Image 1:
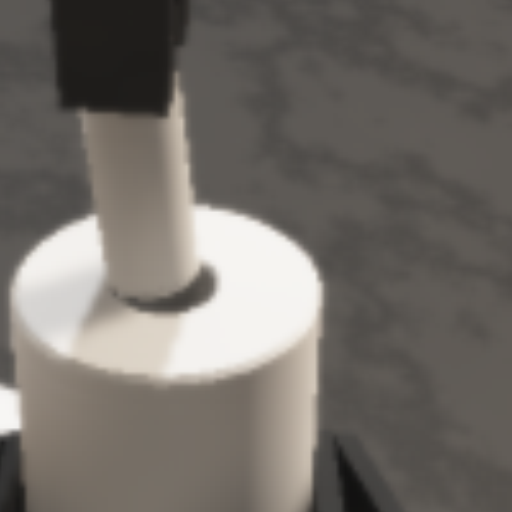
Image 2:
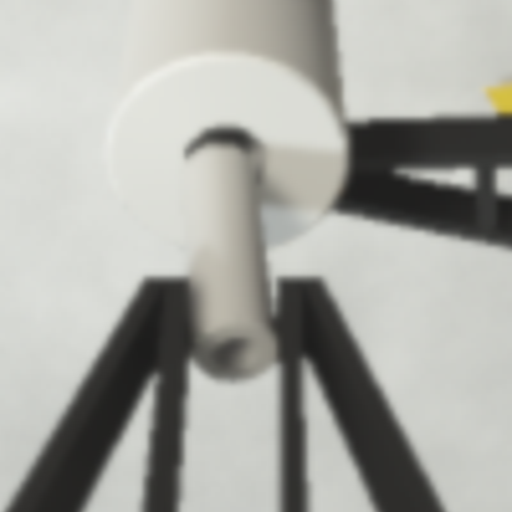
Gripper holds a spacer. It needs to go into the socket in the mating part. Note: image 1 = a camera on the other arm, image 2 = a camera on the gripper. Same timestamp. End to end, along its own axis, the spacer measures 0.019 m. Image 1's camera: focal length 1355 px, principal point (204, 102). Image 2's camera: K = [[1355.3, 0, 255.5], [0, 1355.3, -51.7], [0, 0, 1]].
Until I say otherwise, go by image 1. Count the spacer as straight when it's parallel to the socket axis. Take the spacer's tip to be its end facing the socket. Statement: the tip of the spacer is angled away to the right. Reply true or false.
true

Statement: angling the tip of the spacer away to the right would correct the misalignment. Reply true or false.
false

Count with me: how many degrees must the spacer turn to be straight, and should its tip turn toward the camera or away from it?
5 degrees, toward the camera.

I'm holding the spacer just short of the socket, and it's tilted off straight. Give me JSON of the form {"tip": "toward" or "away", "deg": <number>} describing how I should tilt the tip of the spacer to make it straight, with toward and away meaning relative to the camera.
{"tip": "toward", "deg": 5}

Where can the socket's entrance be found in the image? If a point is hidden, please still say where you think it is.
(165, 282)

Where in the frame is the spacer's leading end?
(152, 268)

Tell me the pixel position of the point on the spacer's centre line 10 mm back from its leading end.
(135, 140)

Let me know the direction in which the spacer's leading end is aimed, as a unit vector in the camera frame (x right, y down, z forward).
[0.09, 0.85, 0.53]

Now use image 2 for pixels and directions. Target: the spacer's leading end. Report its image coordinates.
(217, 174)

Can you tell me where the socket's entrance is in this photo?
(227, 161)

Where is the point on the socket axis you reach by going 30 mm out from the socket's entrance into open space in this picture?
(214, 440)

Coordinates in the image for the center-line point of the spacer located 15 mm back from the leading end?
(231, 308)

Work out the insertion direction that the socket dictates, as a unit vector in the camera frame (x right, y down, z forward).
[0.01, -0.44, 0.90]

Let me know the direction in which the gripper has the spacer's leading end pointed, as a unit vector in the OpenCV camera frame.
[-0.09, -0.50, 0.86]

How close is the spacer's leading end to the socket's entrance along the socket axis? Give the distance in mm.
0.5 mm

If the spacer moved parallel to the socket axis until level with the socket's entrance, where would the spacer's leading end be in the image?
(218, 170)

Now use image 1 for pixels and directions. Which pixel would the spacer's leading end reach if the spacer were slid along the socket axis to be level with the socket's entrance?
(152, 274)

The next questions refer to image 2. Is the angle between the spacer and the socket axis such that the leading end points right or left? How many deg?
left, 6 degrees

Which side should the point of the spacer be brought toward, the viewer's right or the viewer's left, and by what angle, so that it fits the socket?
The viewer's right, 6°
